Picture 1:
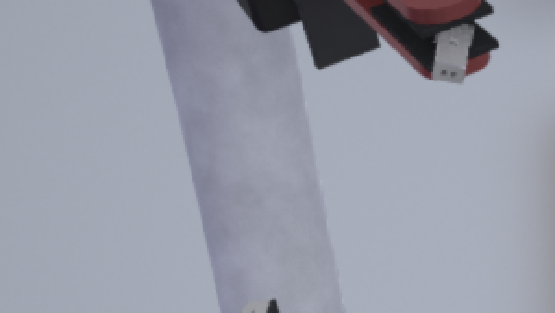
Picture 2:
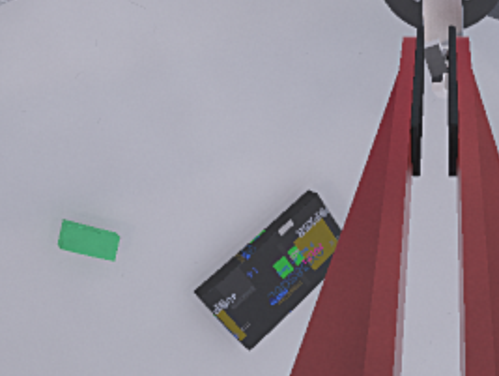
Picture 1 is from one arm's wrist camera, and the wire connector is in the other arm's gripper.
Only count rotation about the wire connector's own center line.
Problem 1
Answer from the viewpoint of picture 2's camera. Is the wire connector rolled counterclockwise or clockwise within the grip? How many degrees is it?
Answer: counterclockwise, 20°
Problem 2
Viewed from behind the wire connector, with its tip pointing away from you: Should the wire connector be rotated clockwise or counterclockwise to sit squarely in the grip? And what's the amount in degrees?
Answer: clockwise, 20°
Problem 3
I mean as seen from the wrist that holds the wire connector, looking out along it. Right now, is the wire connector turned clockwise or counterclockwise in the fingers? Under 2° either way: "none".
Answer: counterclockwise
